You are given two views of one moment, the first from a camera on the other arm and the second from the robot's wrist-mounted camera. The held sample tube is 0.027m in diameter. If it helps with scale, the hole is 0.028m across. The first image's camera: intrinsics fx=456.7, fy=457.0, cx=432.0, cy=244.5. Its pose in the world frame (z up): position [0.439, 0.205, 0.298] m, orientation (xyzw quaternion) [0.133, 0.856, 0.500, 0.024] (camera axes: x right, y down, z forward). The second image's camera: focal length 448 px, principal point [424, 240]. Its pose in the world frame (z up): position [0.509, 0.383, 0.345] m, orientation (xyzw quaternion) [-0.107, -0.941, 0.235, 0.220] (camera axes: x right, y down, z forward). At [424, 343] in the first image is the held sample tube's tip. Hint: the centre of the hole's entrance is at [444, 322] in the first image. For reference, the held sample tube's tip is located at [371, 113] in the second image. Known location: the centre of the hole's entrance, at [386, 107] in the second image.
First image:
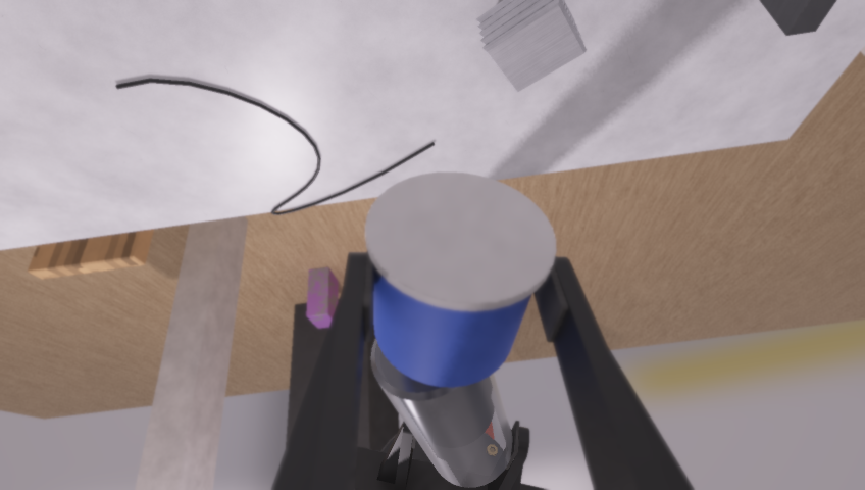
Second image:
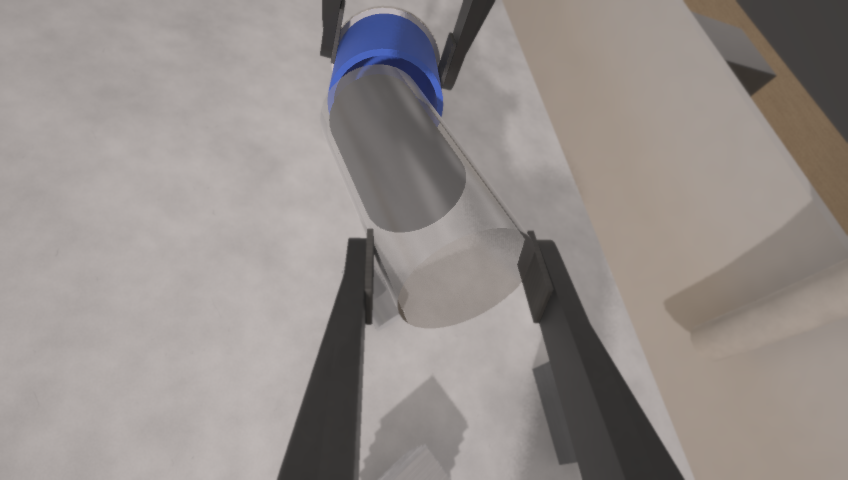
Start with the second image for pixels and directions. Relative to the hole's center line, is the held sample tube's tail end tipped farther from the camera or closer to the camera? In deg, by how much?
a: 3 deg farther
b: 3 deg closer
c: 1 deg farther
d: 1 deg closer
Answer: a
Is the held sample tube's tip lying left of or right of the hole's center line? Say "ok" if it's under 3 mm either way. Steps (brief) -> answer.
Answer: Tip at [371, 113], hole at [386, 107]
Gap along the axis ≈ 7.1 mm
Pushed straight in, it lands at [372, 100]
Its miss has a component of 13.9 px left
Scale that way ≈ 3.72 px/mm
Offset = 13.9 / 3.72 = 3.7 mm
So: Left
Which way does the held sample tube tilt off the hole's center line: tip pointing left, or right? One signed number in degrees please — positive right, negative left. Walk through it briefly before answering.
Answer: Tip at [371, 113]
50 mm back along its center line: [451, 252]
If it were straight, that would be at [364, 250]
The difference has a component of 88.3 px right
At about 5.45 px/mm, that's 88.3 / 5.45 = 16.2 mm
Its tail end leans asin(16.2 / 50) = 19° that way, so its tip points left
So: -19
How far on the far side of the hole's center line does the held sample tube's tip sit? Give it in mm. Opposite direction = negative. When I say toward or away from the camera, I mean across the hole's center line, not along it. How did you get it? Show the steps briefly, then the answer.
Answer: The second image: tip at [371, 113], hole at [386, 107]
The first image: tip at [424, 343], hole at [444, 322]
Let g be the gap along the axis, d the offset away from the second image's camera, and s the offset to the right in the second image
s ≈ -3.7 mm
In the second image it looks 1.6 mm out along the axis: 0.46 g + 0.89 d + 0.03 s = 1.6
In the first image it looks 5.6 mm out along the axis: 0.59 g - 0.81 d - 0.01 s = 5.6
Solving: g = 7.1 mm, d = -1.7 mm
So: -1.7
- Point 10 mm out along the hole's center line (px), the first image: [440, 347]
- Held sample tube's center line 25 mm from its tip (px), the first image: [448, 394]
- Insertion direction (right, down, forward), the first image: [0.09, -0.71, -0.70]
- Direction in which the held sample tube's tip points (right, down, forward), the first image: [-0.24, -0.69, -0.68]
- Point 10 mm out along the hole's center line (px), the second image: [385, 125]
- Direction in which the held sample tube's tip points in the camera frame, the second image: [-0.37, -0.70, 0.61]
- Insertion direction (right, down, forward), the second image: [-0.06, -0.69, 0.72]
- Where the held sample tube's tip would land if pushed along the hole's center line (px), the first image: [426, 326]
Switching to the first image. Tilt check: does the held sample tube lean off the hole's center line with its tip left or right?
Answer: Left
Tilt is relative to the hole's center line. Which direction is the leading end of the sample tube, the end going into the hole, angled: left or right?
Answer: left
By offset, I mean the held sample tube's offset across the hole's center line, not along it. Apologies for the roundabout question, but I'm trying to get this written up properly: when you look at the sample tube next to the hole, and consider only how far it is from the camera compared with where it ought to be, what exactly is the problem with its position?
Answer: It's too close to the camera
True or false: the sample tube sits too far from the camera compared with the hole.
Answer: False
